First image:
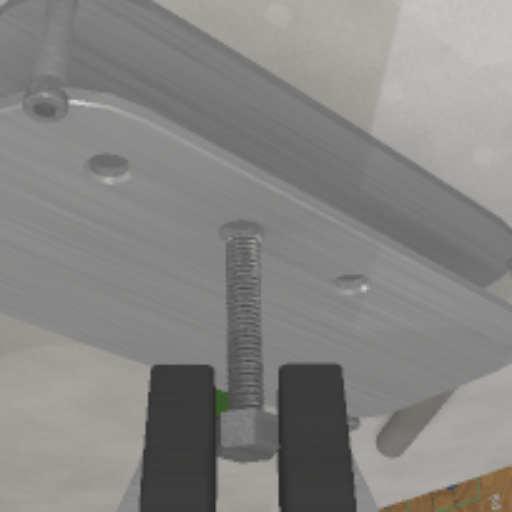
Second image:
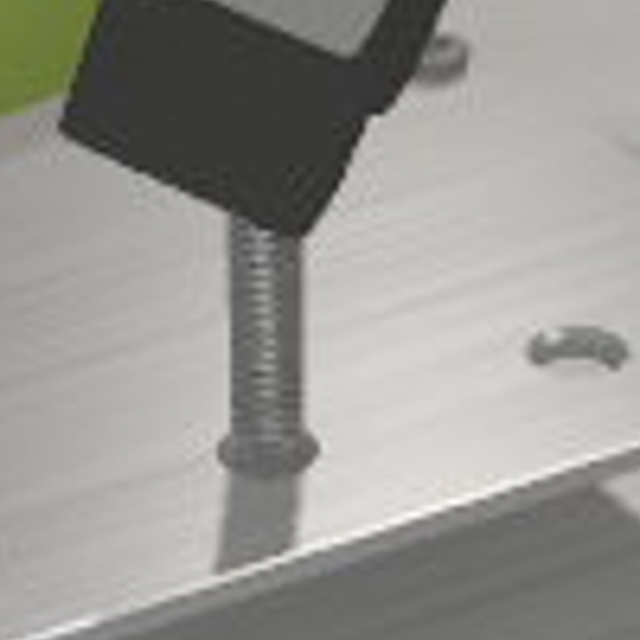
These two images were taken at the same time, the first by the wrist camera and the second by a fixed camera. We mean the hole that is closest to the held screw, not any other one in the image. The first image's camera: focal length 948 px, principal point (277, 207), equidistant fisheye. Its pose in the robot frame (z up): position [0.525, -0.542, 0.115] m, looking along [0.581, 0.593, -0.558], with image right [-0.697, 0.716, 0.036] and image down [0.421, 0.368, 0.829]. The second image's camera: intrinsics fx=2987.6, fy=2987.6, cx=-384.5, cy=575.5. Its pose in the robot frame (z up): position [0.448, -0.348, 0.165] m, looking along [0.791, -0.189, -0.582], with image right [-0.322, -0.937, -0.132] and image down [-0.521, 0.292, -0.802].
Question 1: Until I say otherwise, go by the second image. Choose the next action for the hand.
It's lined up and straight, so push it straight in.
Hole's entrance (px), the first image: (241, 232)
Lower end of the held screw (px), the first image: (242, 241)
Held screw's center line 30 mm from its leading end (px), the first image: (246, 402)
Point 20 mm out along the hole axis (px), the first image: (243, 335)
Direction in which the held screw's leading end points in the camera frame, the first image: [-0.04, -0.83, 0.55]
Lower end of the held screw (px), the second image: (268, 431)
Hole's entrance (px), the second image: (267, 450)
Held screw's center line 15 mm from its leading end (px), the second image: (266, 270)
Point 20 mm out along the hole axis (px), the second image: (266, 235)
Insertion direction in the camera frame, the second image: [0.13, 0.80, 0.58]
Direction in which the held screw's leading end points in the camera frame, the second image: [0.14, 0.80, 0.58]
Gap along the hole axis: 1.9 mm
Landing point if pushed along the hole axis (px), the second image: (268, 451)
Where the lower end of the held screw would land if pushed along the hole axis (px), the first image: (242, 232)
